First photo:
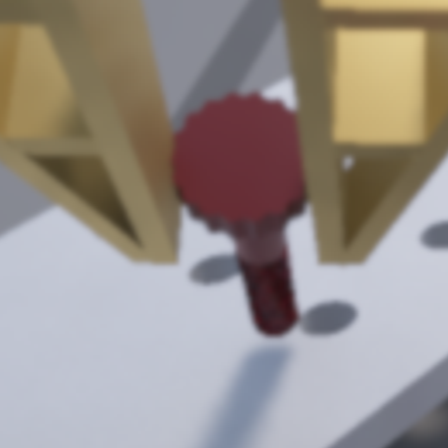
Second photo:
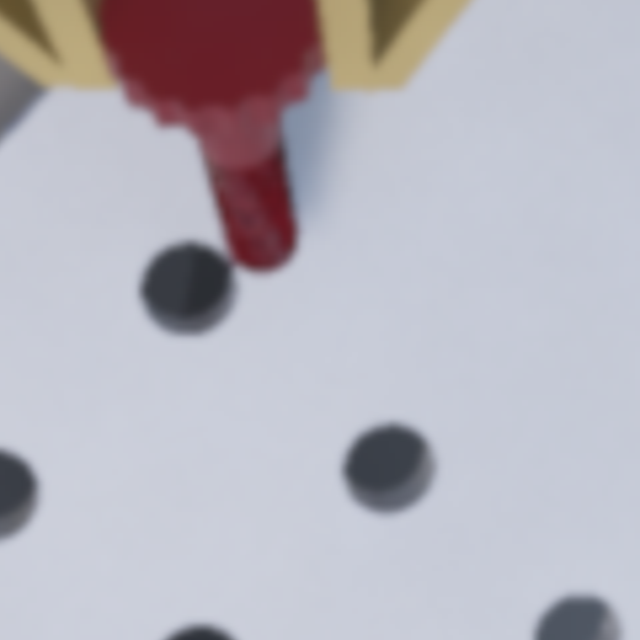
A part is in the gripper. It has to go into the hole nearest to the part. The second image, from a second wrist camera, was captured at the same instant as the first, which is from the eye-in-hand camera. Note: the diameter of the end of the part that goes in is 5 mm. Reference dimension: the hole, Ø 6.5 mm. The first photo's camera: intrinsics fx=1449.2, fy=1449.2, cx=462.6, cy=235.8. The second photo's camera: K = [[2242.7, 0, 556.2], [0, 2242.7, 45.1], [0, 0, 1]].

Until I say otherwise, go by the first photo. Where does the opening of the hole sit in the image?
x=327, y=318
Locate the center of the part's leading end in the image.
x=275, y=316
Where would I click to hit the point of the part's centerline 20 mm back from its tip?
x=258, y=231
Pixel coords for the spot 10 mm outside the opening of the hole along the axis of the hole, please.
x=308, y=237
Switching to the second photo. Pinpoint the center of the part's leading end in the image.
x=262, y=240
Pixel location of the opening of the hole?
x=189, y=288
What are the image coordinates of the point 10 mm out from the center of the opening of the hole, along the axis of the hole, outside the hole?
x=198, y=327
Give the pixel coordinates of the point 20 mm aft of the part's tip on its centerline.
x=236, y=116
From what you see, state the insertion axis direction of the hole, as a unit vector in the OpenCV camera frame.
[-0.22, -0.13, 0.97]
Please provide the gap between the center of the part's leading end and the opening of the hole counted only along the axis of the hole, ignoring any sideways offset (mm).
3.7
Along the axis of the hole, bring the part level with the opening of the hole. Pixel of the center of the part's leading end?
x=257, y=228
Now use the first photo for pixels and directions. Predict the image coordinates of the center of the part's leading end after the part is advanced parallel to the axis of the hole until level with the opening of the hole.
x=282, y=346
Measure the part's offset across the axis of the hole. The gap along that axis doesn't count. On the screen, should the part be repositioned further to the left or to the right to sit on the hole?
It should be repositioned further to the right.
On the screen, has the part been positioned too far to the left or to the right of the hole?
It has been positioned too far to the left.
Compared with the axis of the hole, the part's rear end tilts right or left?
right
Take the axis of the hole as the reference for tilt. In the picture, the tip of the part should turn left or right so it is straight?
right
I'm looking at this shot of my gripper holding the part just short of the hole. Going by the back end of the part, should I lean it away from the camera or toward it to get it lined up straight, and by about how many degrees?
Away from the camera, 35°
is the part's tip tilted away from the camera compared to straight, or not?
yes
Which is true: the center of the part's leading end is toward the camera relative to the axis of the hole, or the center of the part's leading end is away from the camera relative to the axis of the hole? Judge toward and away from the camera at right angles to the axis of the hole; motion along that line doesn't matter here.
toward
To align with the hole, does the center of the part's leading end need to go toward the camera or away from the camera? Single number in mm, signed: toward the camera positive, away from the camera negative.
-3.0
